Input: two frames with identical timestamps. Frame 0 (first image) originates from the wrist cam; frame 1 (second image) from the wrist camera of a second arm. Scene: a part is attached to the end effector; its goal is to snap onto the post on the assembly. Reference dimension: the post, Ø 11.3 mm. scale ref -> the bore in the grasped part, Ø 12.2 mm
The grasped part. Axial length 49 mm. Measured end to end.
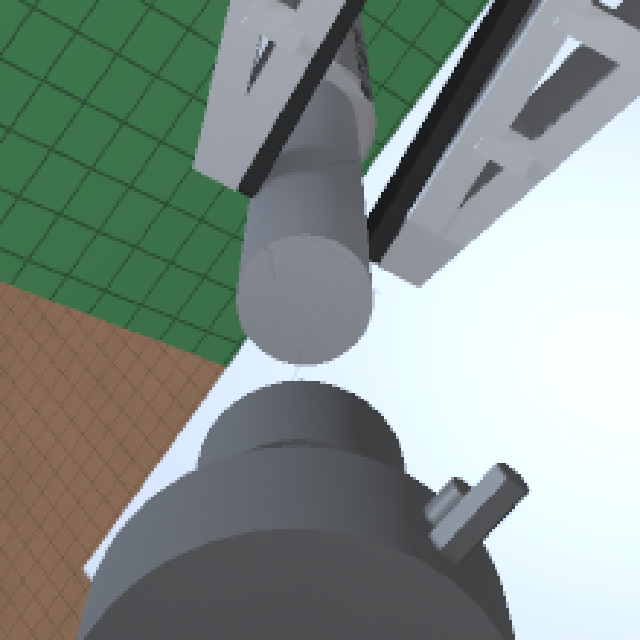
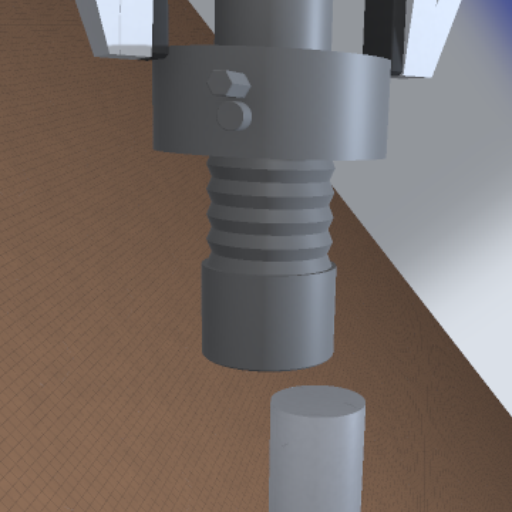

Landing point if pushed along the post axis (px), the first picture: (301, 467)
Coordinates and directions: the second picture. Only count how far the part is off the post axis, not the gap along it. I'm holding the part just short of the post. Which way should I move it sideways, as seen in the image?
Right.
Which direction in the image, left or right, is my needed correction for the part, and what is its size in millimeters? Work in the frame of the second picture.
Right, 6.5 mm
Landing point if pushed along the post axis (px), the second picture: (267, 365)
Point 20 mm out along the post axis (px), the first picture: (302, 394)
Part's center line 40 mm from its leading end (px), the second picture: (273, 38)
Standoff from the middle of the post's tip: 1.8 mm
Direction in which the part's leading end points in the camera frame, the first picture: [-0.01, -0.25, 0.97]
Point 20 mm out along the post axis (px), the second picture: (323, 232)
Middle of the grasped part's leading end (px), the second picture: (267, 352)
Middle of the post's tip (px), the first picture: (304, 300)
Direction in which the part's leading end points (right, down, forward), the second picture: [-0.04, 0.97, 0.23]
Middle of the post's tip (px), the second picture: (318, 400)
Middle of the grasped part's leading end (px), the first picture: (301, 476)
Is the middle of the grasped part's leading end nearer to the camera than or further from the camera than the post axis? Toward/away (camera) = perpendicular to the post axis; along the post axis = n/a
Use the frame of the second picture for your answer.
Further
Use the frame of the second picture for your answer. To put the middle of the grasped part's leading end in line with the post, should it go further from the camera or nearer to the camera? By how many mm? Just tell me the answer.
Nearer, 13.3 mm
